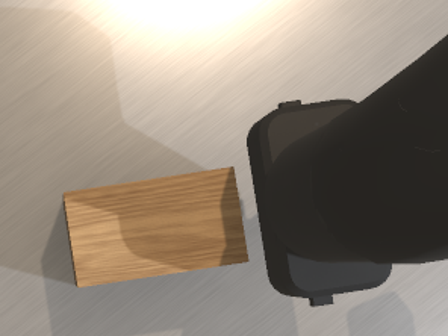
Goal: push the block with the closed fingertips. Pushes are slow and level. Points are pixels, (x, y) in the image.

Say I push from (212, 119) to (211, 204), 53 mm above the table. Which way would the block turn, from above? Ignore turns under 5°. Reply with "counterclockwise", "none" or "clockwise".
clockwise
